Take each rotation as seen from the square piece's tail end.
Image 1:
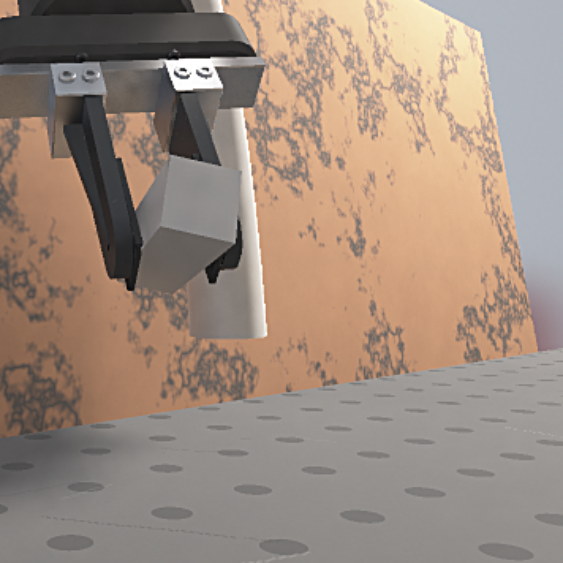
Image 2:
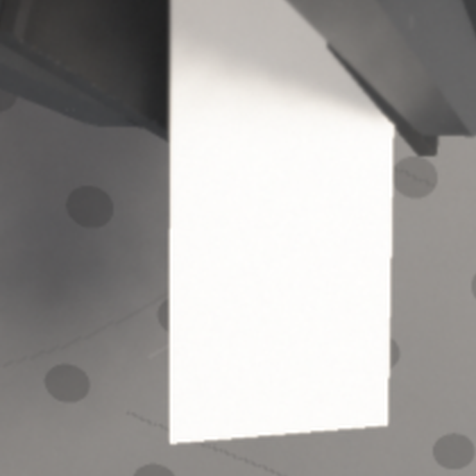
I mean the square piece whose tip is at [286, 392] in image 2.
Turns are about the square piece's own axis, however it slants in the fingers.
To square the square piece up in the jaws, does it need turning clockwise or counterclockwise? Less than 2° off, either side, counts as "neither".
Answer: Clockwise

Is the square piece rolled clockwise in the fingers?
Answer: No
